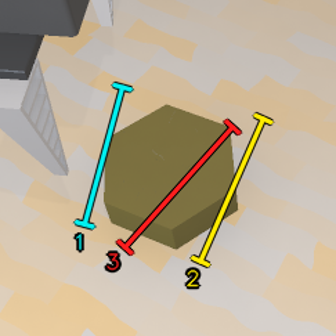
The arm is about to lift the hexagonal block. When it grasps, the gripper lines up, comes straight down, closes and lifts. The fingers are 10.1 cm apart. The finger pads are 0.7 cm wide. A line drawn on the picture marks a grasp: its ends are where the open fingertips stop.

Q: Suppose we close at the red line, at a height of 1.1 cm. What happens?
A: It's held firmly, and lifts cleanly.
